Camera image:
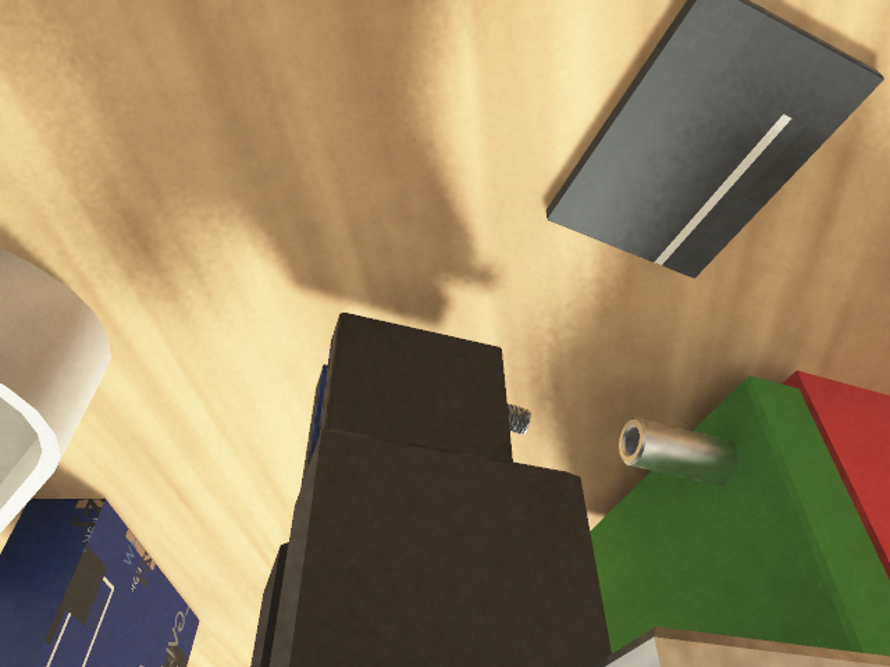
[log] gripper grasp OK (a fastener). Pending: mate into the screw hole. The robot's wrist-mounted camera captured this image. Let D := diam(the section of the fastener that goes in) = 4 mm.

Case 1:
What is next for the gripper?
Swing the fastener's back end 4 deg down in the image and 3 deg toward the camera, pivoting on its tip. Shift the fastener 1 mm up in the image and 2 mm away from the camera. Then slide it straight in.
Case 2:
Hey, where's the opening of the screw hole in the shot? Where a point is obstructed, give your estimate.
(630, 440)
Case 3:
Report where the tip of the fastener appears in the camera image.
(525, 422)
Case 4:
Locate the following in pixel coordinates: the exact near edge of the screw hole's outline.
(637, 442)
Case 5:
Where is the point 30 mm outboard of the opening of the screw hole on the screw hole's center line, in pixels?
(446, 397)
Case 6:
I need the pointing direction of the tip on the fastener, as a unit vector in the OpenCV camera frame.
[0.94, 0.30, 0.13]
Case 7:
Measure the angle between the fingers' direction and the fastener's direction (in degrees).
97 deg
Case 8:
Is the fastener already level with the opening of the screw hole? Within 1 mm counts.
No
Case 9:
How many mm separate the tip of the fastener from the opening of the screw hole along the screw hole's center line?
18 mm
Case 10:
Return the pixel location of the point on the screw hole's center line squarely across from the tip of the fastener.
(522, 415)
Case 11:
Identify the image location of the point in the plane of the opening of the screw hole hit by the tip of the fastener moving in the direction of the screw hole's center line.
(636, 448)
